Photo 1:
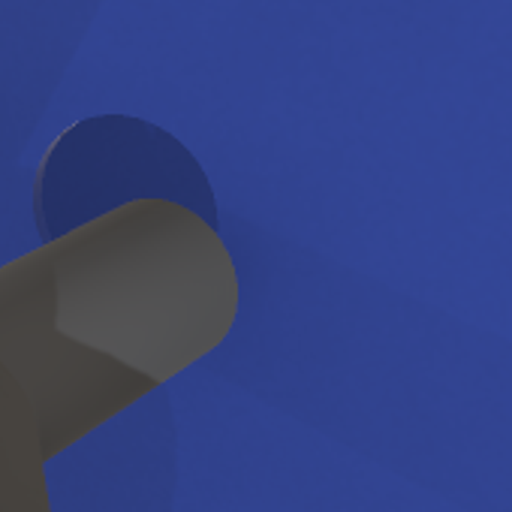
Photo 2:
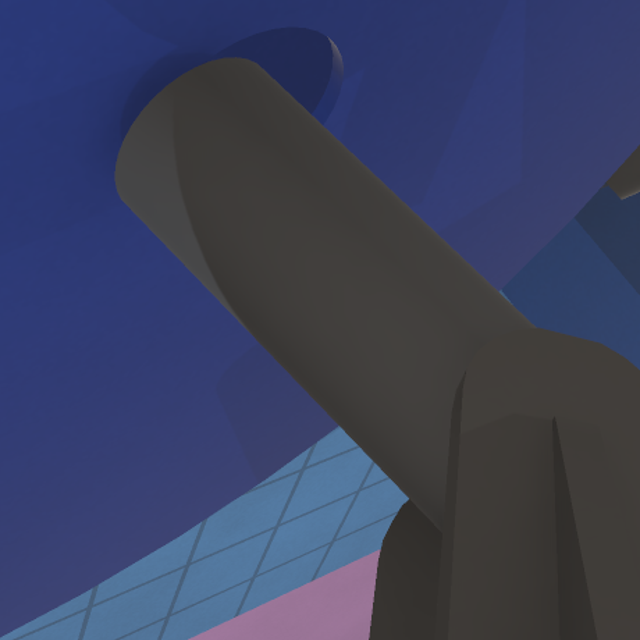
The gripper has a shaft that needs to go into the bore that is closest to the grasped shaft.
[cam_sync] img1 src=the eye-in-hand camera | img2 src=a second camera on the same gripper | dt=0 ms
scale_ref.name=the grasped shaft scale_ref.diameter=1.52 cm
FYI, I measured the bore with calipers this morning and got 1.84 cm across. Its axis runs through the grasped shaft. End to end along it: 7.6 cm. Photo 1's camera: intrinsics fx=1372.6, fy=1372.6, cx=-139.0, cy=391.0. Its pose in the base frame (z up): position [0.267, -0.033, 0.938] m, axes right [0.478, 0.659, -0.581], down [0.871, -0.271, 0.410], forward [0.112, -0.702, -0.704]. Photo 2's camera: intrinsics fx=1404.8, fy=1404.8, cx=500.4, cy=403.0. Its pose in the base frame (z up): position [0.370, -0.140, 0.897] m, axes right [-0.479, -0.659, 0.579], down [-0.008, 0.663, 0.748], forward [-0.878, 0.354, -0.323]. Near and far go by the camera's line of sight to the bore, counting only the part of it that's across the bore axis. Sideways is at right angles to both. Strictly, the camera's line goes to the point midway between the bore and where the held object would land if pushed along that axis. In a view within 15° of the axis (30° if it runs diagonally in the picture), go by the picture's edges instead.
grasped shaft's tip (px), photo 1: x=161, y=280
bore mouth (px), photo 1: x=121, y=214
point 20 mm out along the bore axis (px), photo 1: x=10, y=292
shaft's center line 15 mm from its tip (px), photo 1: x=62, y=339
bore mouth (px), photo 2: x=249, y=115
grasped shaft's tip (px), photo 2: x=196, y=138
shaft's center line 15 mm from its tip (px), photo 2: x=319, y=260
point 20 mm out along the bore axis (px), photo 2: x=382, y=289
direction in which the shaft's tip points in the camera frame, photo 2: [-0.68, -0.67, 0.30]
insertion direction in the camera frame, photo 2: [-0.58, -0.75, 0.32]
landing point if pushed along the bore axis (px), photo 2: x=181, y=118
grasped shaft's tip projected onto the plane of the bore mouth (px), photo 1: x=172, y=271
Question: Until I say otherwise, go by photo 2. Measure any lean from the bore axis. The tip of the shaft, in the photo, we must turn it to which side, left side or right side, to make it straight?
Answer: right
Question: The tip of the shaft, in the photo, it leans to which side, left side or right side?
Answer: left
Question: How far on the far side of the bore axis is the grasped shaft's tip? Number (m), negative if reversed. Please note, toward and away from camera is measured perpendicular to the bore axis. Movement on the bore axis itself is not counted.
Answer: -0.0053
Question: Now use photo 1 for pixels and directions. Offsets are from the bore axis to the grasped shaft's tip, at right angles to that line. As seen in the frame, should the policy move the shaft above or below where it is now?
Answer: Above
